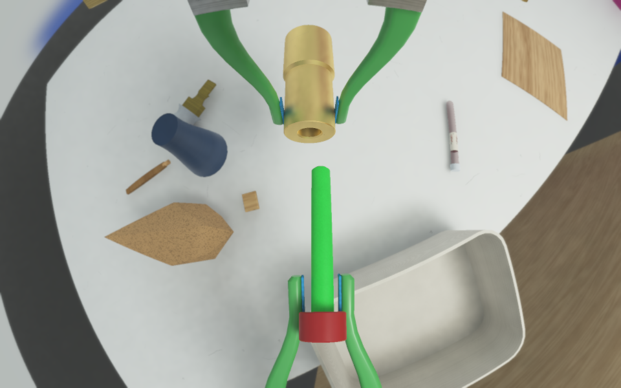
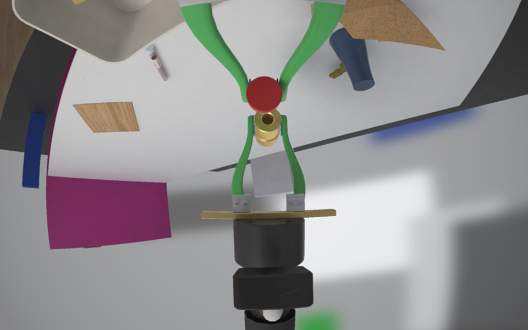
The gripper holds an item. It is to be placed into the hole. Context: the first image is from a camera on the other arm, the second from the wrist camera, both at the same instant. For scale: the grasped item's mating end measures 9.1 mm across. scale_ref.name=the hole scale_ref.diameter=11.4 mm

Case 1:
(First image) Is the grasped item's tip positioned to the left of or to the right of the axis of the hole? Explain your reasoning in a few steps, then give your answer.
Tip at (320, 169), hole at (309, 133)
Gap along the axis ≈ 17.7 mm
Pushed straight in, it lands at (319, 136)
Its miss has a component of 10.0 px right
Scale that way ≈ 1.99 px/mm
Offset = 10.0 / 1.99 = 5.0 mm
Answer: right
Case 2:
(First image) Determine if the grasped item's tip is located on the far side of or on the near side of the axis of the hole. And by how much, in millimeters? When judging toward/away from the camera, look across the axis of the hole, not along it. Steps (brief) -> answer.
The first image: tip at (320, 169), hole at (309, 133)
The second image: tip at (262, 108), hole at (267, 118)
Let g be the gap along the axis, d the offset away from the first image's camera, and s the offset to the right in the first image
s ≈ 5.0 mm
In the first image it looks 17.6 mm out along the axis: 0.9 g + 0.43 d - 0.01 s = 17.6
In the second image it looks 8.6 mm out along the axis: 0.31 g + 0.95 d - 0.09 s = 8.6
Solving: g = 17.8 mm, d = 3.7 mm
Answer: far side, 3.7 mm
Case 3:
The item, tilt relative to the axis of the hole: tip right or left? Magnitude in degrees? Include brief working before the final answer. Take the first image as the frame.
Tip at (320, 169)
50 mm back along its center line: (322, 273)
If it were straight, that would be at (323, 274)
The difference has a component of 1.4 px left
At about 2.3 px/mm, that's 1.4 / 2.3 = 0.6 mm
Its tail end leans asin(0.6 / 50) = 1° that way, so its tip points right
Answer: right, 1°
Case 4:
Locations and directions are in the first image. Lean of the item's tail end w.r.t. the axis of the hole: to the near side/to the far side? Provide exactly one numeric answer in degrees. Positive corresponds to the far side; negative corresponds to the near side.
-15
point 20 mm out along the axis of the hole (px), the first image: (310, 171)
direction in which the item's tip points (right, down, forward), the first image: [0.00, -0.89, 0.47]
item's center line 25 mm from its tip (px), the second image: (262, 105)
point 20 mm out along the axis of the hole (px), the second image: (268, 111)
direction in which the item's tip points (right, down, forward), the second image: [-0.03, -0.15, 0.99]
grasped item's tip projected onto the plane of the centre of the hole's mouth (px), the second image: (262, 115)
